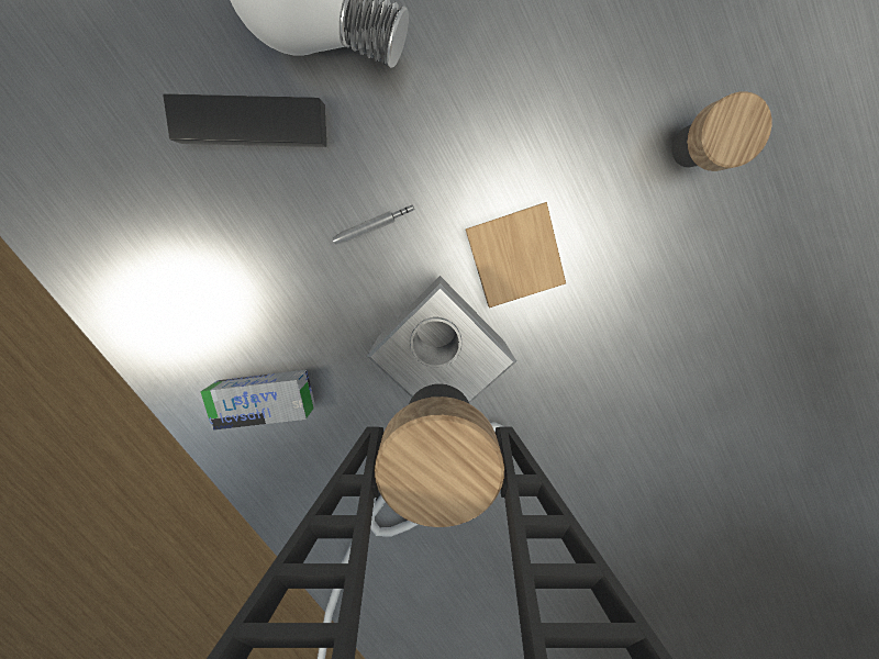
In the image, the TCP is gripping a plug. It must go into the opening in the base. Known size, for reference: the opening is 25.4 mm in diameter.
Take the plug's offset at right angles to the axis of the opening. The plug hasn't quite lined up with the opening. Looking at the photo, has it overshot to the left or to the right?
It has overshot to the right.

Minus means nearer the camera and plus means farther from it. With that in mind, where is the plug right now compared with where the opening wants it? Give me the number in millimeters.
+4 mm

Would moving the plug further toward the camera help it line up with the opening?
Yes
